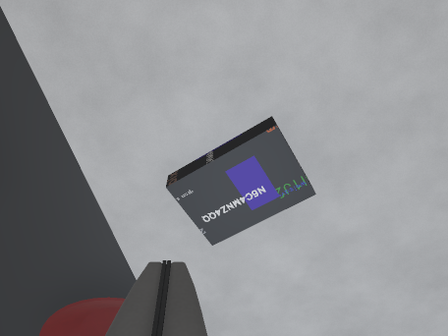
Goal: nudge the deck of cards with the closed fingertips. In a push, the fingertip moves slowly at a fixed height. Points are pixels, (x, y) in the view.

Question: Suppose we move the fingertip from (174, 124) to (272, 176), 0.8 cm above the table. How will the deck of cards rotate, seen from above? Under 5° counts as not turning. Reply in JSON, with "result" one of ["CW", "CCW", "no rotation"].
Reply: {"result": "CW"}
